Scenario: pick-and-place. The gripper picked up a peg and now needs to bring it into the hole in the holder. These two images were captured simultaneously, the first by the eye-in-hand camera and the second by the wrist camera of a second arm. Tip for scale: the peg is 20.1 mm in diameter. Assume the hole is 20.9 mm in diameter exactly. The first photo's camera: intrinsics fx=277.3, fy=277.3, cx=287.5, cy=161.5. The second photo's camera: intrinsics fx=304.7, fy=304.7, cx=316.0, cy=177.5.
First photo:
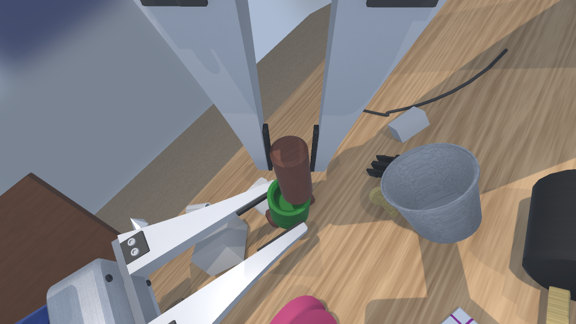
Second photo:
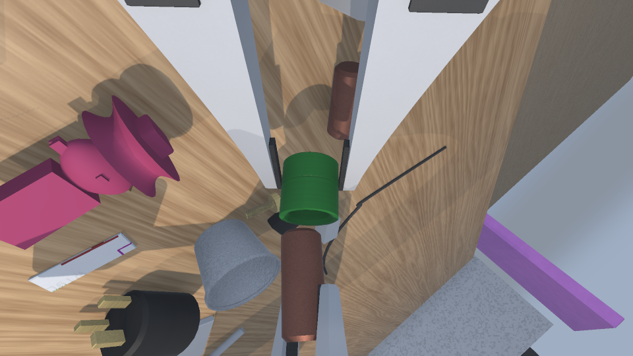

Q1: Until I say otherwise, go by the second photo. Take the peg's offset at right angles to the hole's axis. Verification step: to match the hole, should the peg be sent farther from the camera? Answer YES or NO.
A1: NO
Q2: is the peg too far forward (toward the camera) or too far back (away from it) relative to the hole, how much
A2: too far back, 4.4 mm
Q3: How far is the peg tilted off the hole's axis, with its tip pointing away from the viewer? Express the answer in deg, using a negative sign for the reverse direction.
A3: 4
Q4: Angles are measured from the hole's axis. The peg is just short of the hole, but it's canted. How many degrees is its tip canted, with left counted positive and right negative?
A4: +5°
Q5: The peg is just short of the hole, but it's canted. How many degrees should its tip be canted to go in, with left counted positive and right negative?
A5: -5°
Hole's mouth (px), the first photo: [288, 194]
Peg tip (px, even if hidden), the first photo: [297, 191]
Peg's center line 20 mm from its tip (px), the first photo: [294, 176]
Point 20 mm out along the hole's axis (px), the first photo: [288, 181]
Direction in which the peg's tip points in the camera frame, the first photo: [0.12, 0.55, 0.83]
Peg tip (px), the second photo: [300, 233]
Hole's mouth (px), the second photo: [308, 217]
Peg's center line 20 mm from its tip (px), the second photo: [302, 274]
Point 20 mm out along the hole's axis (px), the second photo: [307, 258]
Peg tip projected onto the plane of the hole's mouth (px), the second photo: [301, 219]
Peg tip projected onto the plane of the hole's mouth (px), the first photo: [297, 196]
